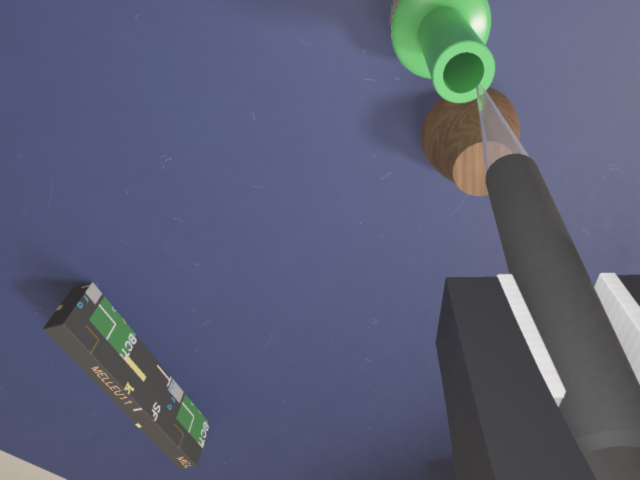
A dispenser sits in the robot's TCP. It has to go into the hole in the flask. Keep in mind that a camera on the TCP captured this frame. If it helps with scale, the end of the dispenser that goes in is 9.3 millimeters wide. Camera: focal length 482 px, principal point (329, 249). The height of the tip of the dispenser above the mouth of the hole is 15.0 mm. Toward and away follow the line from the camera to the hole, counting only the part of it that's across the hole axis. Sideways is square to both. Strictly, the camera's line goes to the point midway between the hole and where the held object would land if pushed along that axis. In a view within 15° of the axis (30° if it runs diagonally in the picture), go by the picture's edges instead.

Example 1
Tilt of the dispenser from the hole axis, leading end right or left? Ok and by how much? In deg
3° right

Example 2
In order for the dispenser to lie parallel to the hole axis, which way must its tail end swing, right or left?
Right

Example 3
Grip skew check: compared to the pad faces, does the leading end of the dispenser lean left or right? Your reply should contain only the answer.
Right

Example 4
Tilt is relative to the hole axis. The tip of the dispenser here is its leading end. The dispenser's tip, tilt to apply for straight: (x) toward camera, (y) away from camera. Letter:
x

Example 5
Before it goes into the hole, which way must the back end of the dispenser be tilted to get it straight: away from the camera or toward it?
The back end must be tilted 2° away from the camera.
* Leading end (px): (479, 87)
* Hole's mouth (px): (463, 73)
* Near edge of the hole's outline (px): (454, 56)
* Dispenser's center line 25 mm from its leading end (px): (491, 119)
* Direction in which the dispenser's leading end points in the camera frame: [0.13, -0.59, 0.80]
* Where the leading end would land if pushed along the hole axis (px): (470, 71)
